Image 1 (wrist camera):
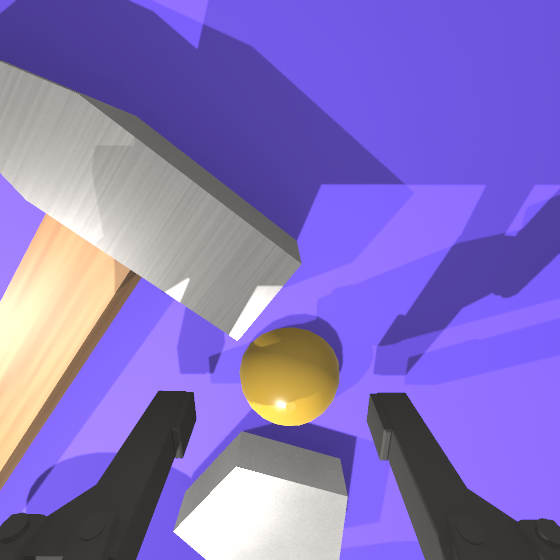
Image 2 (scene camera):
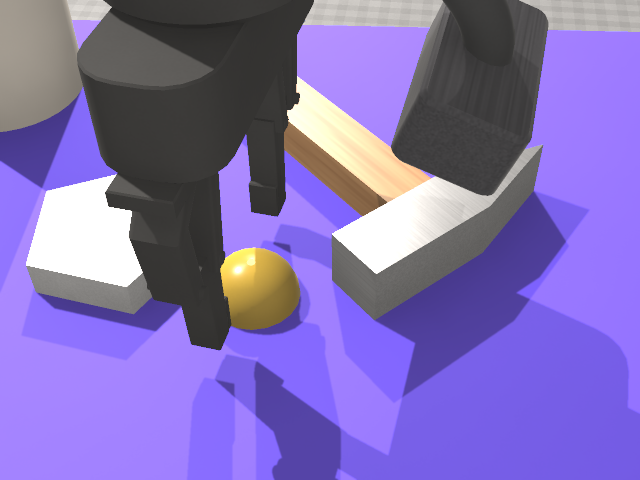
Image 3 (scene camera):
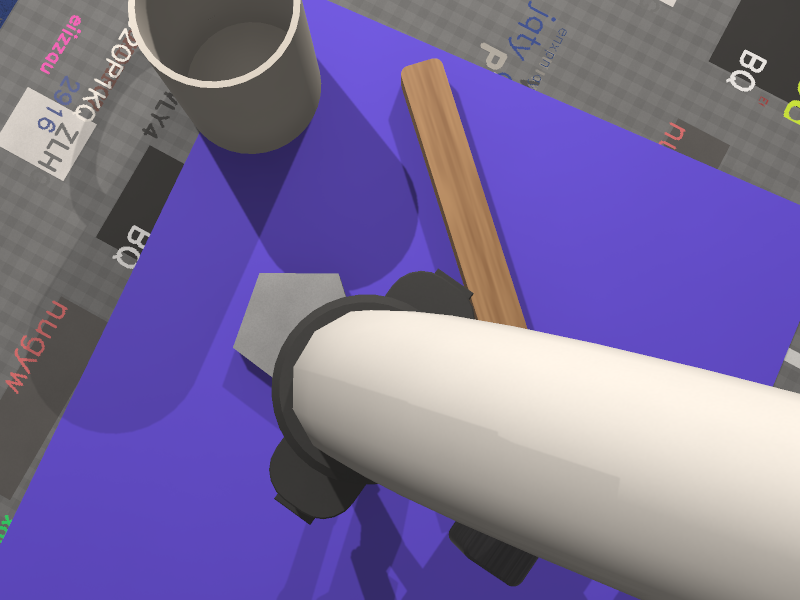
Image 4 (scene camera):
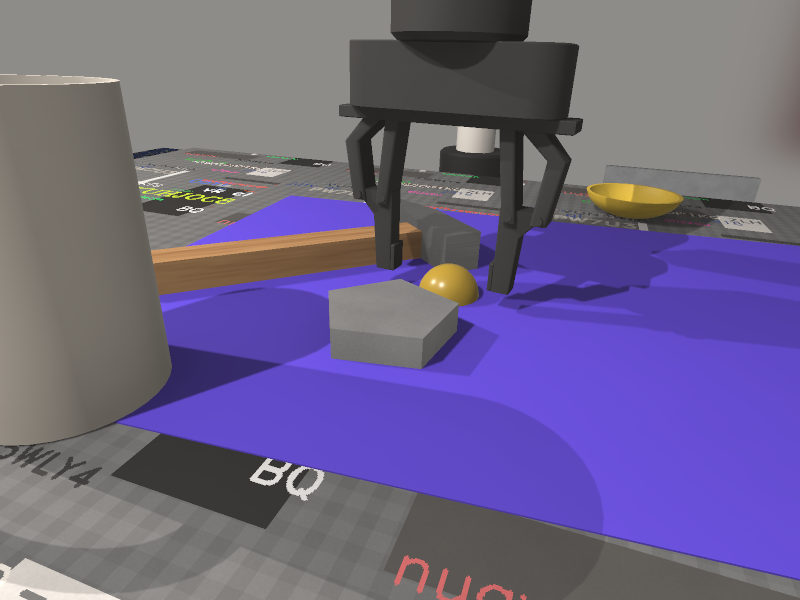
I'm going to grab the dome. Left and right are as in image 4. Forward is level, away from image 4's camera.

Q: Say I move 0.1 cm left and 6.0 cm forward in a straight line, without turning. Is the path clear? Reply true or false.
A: false
